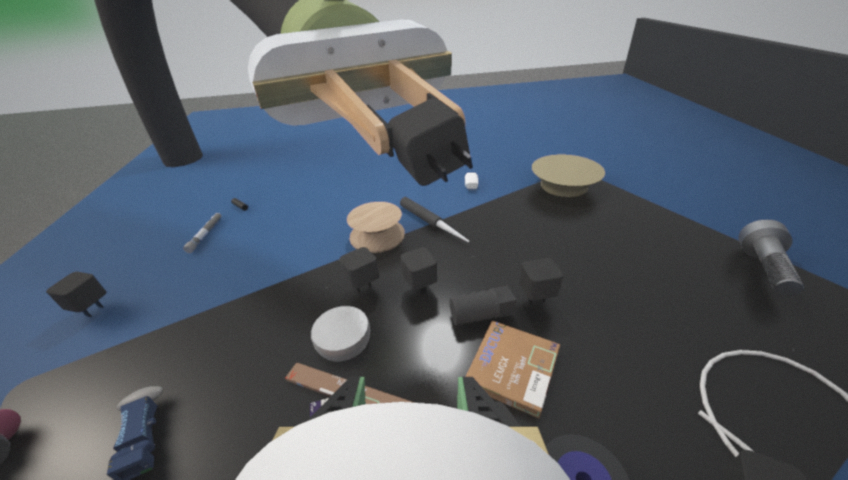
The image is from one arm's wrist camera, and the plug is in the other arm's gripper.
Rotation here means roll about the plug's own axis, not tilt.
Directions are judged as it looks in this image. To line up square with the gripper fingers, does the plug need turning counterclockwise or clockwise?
Clockwise

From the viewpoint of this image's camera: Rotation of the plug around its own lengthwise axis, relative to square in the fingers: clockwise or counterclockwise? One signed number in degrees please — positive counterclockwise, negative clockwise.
15

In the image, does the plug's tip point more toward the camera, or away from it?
Toward
